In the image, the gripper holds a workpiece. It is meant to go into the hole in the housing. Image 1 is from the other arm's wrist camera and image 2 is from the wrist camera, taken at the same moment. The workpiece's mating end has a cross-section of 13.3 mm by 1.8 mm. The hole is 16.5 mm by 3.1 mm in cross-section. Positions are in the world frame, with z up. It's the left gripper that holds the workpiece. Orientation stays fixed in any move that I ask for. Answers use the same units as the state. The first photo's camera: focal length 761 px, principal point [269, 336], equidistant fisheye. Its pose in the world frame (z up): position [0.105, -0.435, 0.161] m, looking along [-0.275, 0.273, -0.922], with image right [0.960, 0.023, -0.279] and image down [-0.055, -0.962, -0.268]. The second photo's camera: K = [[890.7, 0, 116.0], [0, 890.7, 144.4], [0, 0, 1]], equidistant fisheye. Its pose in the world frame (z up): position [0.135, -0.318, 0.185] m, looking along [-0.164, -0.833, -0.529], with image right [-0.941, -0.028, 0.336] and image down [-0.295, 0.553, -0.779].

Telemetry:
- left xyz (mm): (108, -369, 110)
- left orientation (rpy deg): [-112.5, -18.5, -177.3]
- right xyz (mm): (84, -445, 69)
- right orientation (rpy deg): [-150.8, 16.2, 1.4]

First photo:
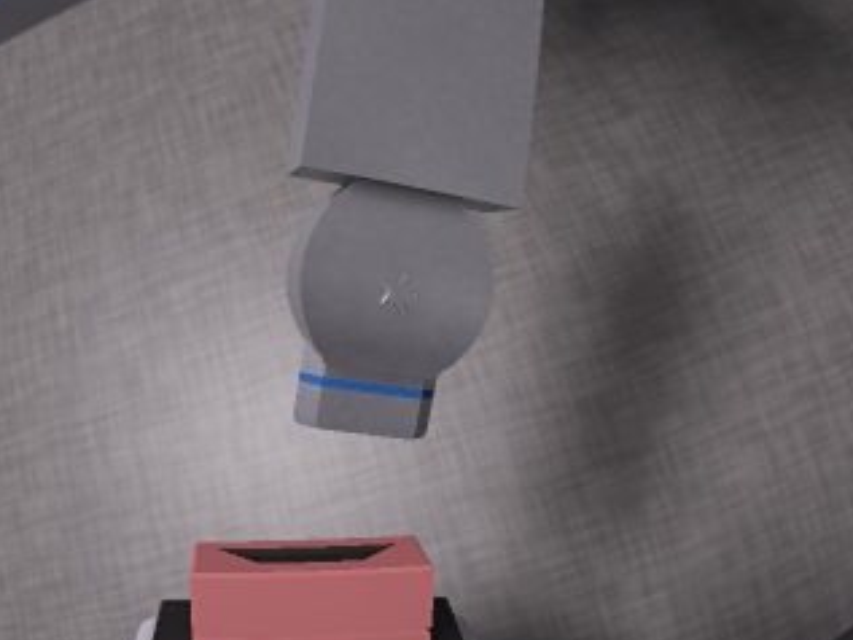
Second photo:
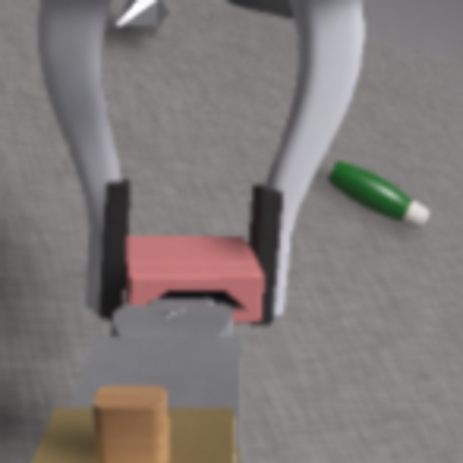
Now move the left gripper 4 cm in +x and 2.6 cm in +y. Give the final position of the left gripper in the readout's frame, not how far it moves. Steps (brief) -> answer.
Now at (108, -369, 110)
Move by (40, 26, 0)
x: 108 + 40 = 148
y: -369 + 26 = -343
z: 110 + 0 = 110
Answer: (148, -343, 110)
